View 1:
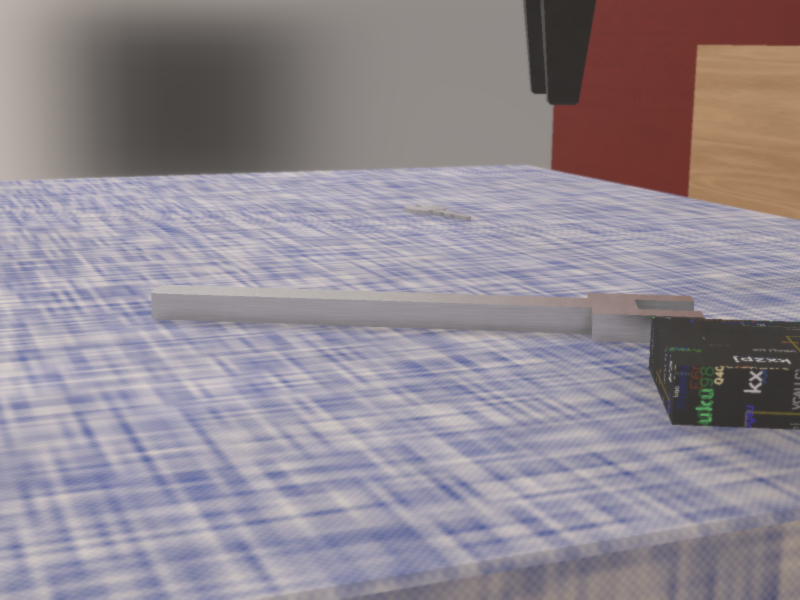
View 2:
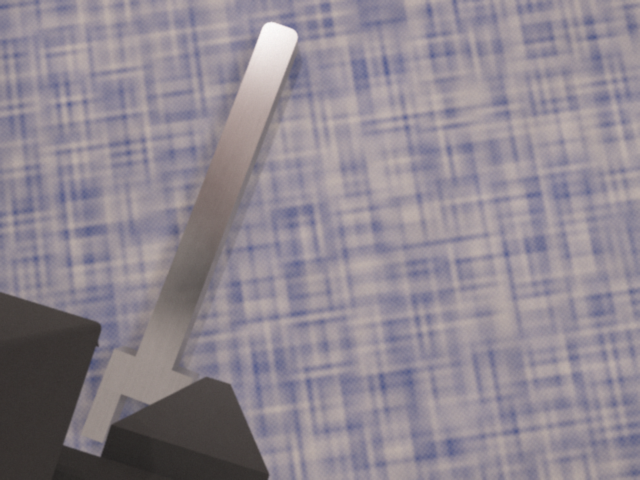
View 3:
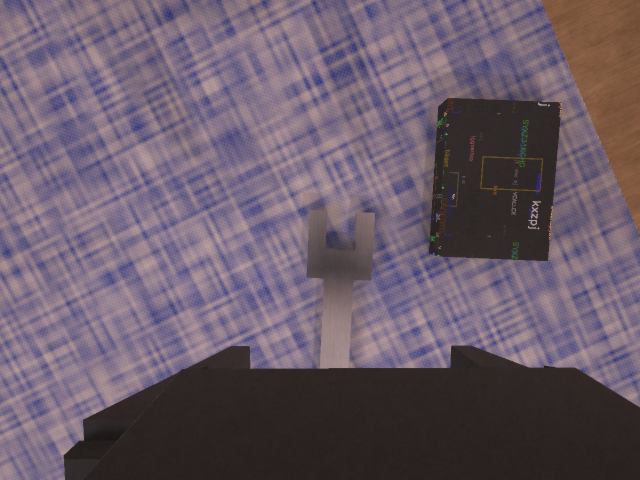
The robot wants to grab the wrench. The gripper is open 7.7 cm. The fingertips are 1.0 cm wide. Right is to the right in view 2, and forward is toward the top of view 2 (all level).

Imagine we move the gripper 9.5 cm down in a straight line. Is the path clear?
No
